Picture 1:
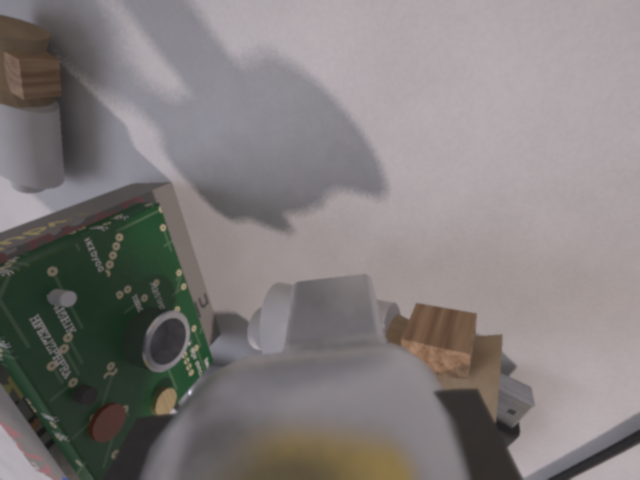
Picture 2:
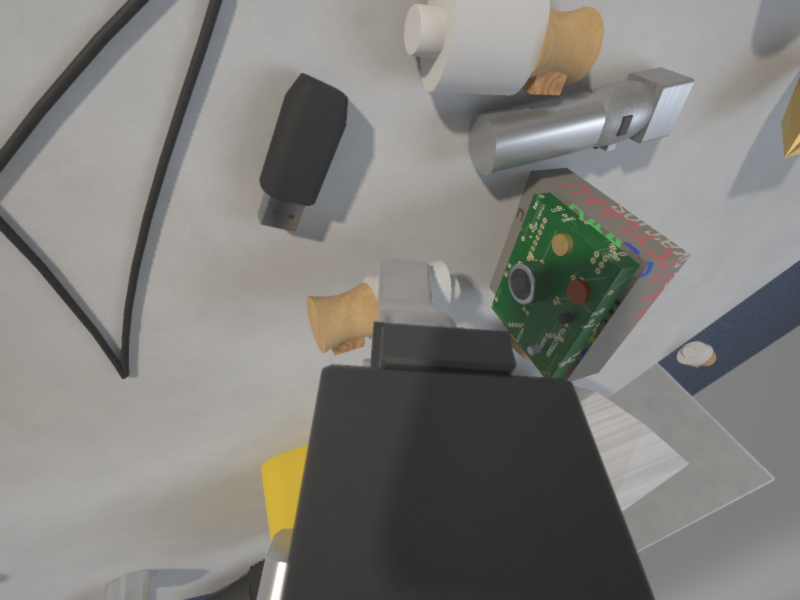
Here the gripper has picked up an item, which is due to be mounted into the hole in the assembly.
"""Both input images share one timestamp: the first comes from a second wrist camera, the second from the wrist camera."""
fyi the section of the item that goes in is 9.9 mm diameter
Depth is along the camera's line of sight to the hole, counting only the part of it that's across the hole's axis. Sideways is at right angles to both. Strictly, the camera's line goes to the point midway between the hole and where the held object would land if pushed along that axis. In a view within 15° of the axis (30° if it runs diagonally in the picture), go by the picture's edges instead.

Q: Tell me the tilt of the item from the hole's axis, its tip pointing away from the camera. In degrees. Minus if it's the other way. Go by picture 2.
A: 4
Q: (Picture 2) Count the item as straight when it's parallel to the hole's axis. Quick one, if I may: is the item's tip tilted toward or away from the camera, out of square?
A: Away
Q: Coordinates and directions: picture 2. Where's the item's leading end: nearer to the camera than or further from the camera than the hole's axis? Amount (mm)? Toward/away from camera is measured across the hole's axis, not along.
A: Further, 6.9 mm
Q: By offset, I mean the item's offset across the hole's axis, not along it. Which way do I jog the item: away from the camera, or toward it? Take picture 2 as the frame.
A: toward
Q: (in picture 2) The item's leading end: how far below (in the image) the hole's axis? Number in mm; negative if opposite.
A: -3.6
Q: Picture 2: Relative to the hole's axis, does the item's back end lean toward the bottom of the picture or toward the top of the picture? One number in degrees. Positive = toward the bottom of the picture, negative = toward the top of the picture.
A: 4
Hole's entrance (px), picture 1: (169, 341)
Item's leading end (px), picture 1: (260, 326)
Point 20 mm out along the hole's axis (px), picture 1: (235, 355)
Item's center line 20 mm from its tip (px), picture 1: (337, 346)
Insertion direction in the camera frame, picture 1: [-0.91, -0.04, 0.40]
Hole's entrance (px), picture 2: (520, 284)
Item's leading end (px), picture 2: (452, 287)
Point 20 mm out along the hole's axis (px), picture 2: (471, 294)
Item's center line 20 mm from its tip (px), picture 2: (401, 301)
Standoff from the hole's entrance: 22.8 mm
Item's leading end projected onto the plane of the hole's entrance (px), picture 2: (506, 276)
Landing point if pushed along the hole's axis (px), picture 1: (186, 314)
